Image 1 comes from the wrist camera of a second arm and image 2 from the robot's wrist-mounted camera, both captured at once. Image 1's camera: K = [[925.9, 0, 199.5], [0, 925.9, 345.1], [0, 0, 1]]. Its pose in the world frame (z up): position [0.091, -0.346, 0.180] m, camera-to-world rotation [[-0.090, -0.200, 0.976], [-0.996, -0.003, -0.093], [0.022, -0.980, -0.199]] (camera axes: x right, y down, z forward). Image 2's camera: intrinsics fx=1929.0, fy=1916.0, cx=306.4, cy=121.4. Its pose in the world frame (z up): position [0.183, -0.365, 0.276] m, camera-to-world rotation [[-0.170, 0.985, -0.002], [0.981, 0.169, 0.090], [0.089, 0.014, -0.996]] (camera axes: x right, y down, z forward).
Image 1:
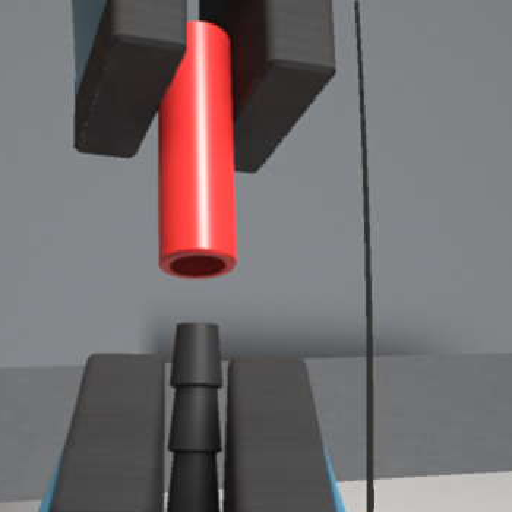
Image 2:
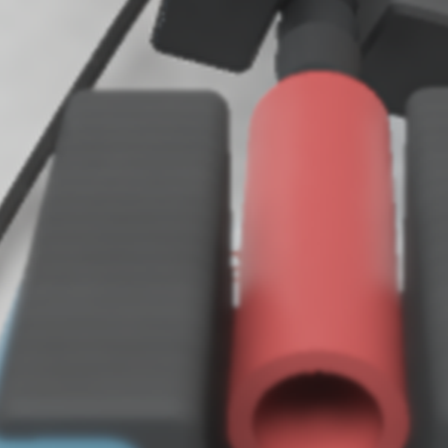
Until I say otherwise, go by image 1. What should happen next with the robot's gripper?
Tilt the held hose's back end 2° right and 9° closer to the camera, pivoting on its leading end. Then slide it straight on.
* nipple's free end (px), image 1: [197, 325]
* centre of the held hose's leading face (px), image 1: [197, 266]
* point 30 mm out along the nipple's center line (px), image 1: [203, 43]
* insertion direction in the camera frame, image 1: [-0.02, 0.99, -0.14]
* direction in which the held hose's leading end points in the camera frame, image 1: [0.02, 0.96, -0.30]
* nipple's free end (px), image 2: [317, 95]
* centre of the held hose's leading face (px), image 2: [319, 132]
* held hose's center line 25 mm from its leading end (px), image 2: [317, 407]
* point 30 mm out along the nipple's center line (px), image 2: [318, 318]
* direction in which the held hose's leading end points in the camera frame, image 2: [0.01, -0.49, 0.87]
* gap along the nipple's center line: 6.1 mm
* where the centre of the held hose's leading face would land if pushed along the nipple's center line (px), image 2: [319, 97]
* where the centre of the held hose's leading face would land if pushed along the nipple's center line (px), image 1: [196, 325]
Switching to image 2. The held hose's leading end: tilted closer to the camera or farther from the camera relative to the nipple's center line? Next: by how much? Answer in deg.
closer, 9°
